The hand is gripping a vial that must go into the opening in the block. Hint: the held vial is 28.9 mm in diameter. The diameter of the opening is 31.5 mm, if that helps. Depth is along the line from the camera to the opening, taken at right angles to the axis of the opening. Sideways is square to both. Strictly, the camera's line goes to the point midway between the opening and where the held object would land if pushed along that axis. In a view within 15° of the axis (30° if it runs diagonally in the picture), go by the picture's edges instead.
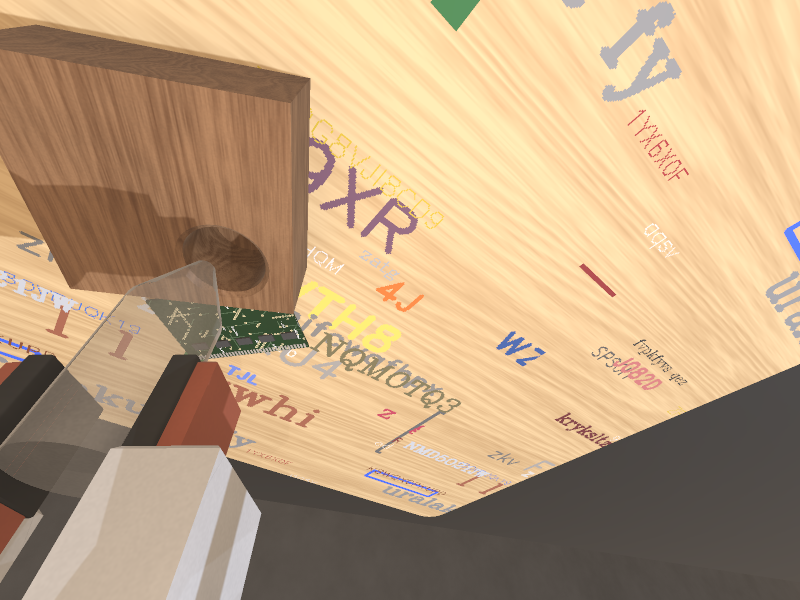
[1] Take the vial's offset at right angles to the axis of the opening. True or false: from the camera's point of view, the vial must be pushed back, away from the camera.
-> True

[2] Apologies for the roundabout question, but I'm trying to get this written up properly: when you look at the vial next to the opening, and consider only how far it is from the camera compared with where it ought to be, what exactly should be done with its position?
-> Move it farther from the camera

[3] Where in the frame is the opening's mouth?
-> (223, 264)

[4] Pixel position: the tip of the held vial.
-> (205, 268)

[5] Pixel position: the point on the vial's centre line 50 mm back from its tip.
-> (135, 379)

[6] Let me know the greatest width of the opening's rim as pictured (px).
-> 88 px

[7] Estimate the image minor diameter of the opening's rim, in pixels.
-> 59 px

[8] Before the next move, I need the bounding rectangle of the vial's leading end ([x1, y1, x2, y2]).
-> [194, 260, 215, 275]

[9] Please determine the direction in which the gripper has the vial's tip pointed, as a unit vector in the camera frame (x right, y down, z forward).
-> [-0.02, -0.66, 0.75]

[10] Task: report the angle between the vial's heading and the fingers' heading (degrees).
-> 0.0°

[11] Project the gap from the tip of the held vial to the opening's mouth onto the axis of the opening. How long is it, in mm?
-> 8 mm

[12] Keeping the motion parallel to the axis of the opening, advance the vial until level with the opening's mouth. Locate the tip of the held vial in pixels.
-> (213, 255)

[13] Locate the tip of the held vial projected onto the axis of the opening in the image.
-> (215, 277)

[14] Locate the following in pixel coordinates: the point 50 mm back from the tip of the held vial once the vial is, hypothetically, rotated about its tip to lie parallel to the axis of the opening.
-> (134, 378)
